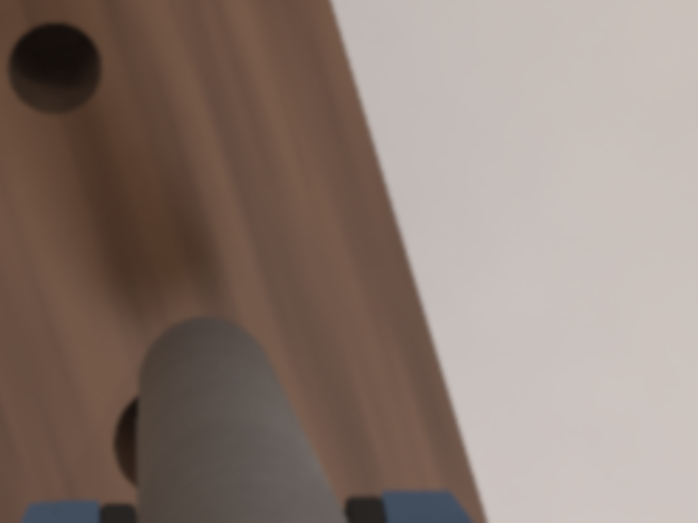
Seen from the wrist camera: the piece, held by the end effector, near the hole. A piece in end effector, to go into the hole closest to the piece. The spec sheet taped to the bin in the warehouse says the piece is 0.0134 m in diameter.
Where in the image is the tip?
(206, 388)
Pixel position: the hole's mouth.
(178, 441)
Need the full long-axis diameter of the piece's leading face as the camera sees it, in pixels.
145
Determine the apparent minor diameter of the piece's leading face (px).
136
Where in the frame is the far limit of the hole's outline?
(191, 500)
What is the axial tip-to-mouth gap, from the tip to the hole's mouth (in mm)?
9.9
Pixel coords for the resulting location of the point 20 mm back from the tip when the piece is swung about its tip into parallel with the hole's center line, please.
(236, 508)
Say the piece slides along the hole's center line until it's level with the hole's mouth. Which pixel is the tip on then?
(195, 340)
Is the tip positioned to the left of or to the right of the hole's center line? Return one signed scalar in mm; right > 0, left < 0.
3.9
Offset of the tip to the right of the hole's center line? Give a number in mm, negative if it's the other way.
3.9
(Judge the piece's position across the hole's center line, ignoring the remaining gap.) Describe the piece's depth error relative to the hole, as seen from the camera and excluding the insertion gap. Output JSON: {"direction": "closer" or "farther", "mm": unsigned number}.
{"direction": "closer", "mm": 10.6}
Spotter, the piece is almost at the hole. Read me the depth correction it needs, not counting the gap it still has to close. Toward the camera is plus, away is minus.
-10.6 mm
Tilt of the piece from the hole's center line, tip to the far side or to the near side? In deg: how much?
18° to the far side
